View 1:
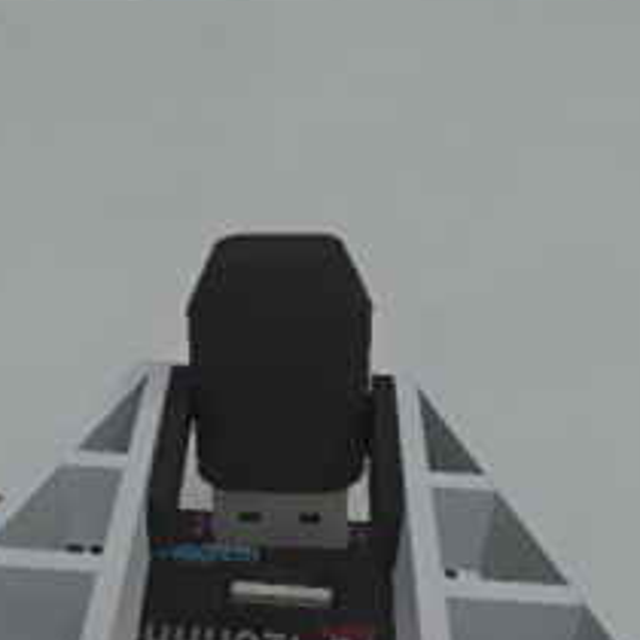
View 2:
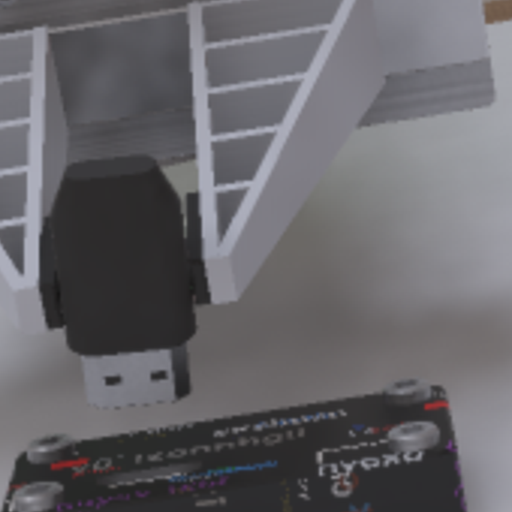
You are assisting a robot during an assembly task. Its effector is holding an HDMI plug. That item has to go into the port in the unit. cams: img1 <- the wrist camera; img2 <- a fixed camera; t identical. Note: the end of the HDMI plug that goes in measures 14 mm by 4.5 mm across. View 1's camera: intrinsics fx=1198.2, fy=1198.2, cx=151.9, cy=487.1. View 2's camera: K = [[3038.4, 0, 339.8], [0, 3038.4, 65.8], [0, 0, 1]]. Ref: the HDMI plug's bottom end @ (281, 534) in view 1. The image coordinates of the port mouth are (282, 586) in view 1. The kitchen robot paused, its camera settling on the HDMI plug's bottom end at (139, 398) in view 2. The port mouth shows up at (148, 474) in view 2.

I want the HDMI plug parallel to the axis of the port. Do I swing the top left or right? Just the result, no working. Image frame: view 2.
Left
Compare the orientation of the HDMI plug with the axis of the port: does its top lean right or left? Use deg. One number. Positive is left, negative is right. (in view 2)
-2
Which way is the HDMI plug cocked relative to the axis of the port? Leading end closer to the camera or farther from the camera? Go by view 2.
Farther
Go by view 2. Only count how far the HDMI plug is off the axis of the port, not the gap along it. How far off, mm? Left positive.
-0.6 mm
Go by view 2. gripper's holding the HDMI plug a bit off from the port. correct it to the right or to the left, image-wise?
to the left
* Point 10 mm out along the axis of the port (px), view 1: (286, 534)
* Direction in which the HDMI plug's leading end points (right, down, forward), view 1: [0.07, 0.79, 0.61]
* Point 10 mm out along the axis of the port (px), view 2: (136, 404)
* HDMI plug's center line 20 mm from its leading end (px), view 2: (122, 265)
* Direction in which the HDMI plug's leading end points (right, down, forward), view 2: [0.09, 0.92, 0.38]
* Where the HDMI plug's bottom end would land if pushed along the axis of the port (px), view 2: (153, 472)
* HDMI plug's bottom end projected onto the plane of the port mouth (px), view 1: (277, 589)
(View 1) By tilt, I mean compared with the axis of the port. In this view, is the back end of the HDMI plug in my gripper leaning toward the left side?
Yes
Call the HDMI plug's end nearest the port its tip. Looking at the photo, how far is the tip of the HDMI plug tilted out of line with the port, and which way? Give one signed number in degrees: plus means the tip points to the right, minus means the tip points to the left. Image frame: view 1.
4°
